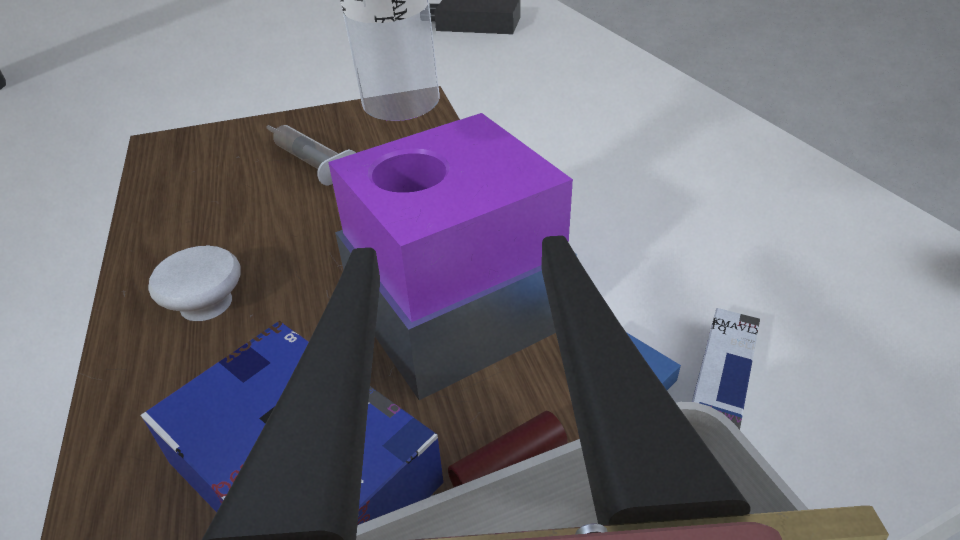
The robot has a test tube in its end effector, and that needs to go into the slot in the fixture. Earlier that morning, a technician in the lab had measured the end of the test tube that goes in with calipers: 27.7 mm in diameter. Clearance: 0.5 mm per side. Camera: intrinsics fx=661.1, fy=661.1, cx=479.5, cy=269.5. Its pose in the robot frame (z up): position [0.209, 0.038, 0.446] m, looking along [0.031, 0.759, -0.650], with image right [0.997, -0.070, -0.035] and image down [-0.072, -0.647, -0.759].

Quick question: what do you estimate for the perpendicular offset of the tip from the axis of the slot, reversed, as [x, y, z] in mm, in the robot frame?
[-0.3, -0.3, 0.0]

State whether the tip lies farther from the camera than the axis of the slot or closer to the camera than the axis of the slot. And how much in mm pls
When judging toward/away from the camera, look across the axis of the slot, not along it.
Farther, 0.3 mm

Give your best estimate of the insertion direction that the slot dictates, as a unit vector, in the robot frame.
[0.00, 0.00, -1.00]

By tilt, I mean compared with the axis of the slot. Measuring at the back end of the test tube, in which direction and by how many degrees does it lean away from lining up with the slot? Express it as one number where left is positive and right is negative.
+1.9°

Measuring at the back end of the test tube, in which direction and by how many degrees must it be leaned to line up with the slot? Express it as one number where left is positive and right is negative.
-1.9°

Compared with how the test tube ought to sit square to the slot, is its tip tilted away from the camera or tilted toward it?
Away from the camera

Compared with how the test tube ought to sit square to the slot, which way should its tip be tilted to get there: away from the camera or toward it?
Toward it

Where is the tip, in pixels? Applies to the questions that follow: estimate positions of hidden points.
(401, 101)

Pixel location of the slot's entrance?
(408, 169)

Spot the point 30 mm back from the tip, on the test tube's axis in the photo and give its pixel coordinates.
(388, 20)

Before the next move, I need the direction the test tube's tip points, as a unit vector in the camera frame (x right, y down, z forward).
[0.06, 0.71, 0.70]

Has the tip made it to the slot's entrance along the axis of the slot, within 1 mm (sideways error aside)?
No

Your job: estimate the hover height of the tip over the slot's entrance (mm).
28.0 mm

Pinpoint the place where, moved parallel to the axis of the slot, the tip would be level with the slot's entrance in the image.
(409, 169)

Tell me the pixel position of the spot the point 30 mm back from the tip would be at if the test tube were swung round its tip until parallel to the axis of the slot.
(391, 17)

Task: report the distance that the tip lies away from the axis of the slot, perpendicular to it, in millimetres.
0.4 mm
